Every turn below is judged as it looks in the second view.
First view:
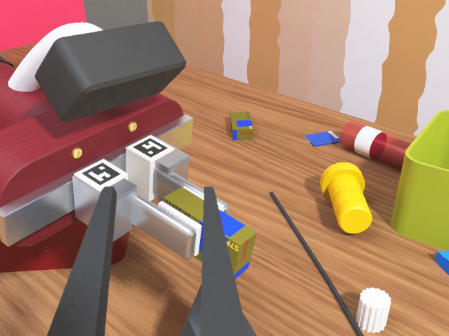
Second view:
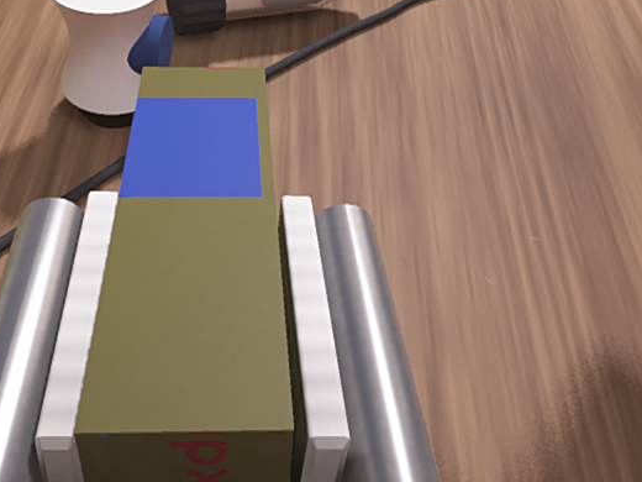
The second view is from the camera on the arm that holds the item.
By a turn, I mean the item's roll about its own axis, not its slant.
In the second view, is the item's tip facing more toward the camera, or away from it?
Away
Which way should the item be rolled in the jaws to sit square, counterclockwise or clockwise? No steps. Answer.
Clockwise
